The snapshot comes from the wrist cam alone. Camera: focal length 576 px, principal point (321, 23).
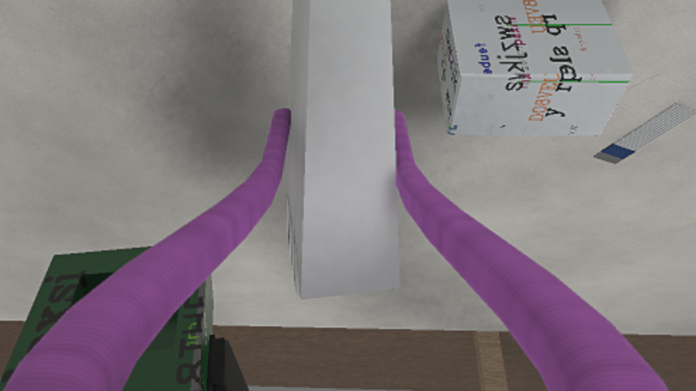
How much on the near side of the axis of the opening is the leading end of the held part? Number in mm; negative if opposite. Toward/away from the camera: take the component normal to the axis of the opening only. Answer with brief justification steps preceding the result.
Leading end at (334, 259), opening at (123, 309)
Gap along the axis ≈ 1.0 mm
Pushed straight in, it lands at (334, 263)
Its miss has a component of 15.7 px to the far side
Scale that way ≈ 4.08 px/mm
Offset = 15.7 / 4.08 = 3.8 mm
Final answer: -3.8
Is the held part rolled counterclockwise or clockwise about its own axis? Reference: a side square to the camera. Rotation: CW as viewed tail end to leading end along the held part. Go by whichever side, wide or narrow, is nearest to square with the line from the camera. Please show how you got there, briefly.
Across its leading end, its midline runs from (293, 264) to (374, 255)
Square to the camera, that would run from (293, 259) to (375, 260)
So it's rolled about 10° counterclockwise
Final answer: counterclockwise
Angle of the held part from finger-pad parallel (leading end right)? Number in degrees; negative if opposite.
0
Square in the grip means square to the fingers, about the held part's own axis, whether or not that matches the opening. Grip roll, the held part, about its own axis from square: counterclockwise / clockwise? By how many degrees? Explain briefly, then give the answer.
Across its leading end, its midline runs from (293, 264) to (374, 255)
Square in the fingers, that would run from (293, 258) to (375, 260)
So it's rolled about 10° counterclockwise
Final answer: 10 degrees counterclockwise
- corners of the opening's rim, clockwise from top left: (81, 274), (184, 265), (173, 348), (50, 362)
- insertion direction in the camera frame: [0.00, 0.95, 0.32]
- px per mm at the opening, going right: 6.1
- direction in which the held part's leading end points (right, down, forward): [0.00, 0.95, 0.32]
